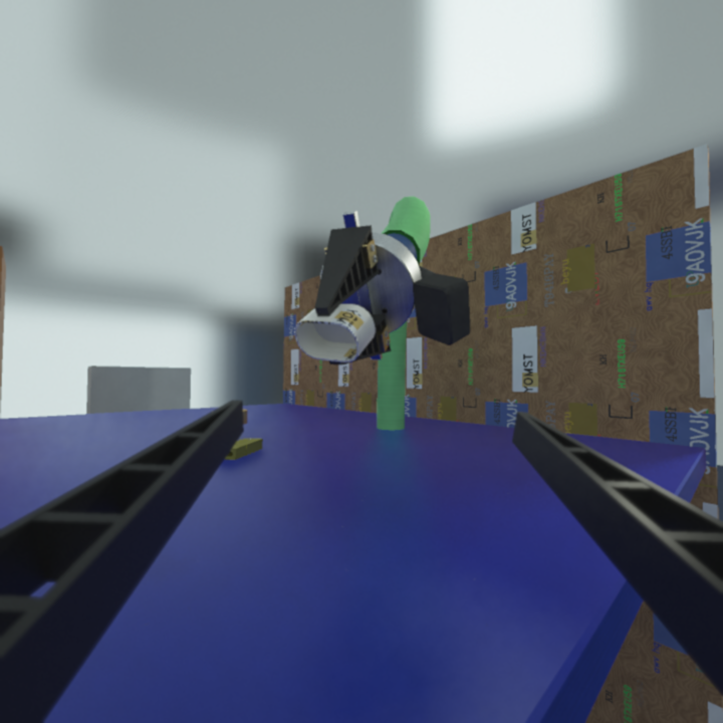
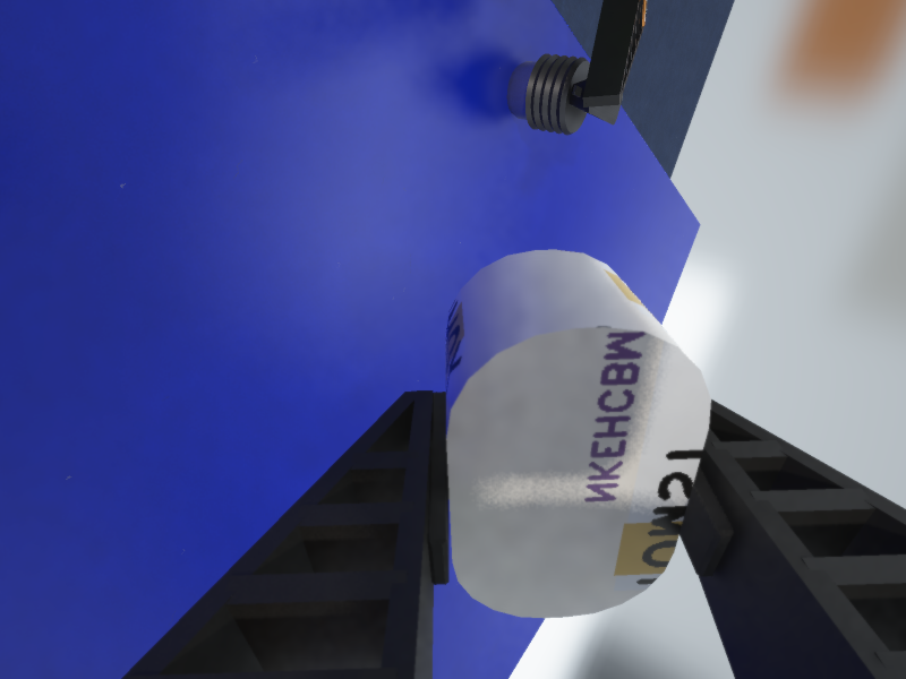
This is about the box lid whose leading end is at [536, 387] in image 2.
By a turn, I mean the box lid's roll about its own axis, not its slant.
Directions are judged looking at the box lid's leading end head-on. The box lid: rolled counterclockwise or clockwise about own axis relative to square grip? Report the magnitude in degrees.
0°
